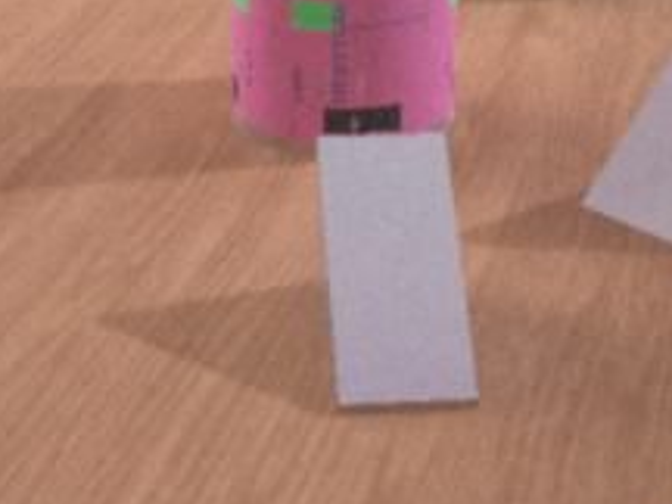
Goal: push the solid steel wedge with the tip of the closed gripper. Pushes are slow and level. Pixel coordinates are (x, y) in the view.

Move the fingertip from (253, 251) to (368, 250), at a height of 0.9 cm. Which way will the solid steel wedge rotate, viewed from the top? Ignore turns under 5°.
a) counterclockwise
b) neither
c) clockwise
c
